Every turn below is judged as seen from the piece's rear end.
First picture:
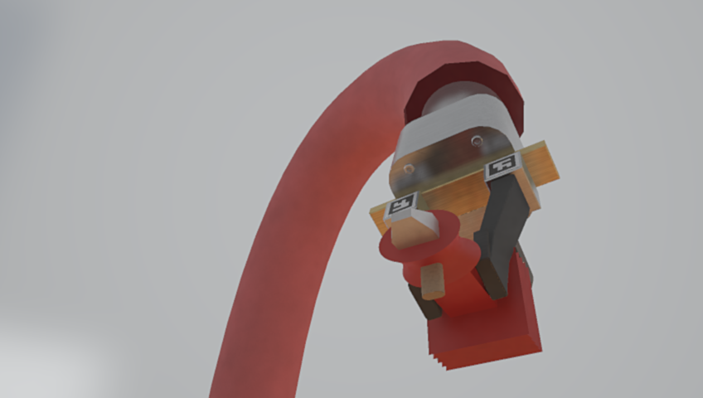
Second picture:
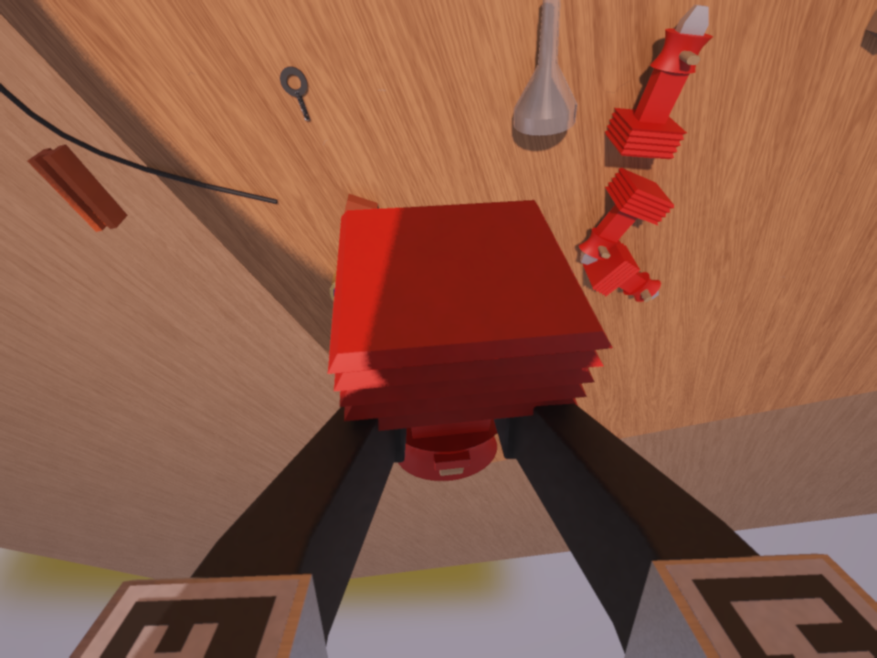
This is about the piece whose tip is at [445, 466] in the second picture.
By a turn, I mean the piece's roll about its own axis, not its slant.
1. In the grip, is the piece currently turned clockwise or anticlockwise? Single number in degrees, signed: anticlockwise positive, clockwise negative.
5
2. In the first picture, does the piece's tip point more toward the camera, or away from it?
Toward
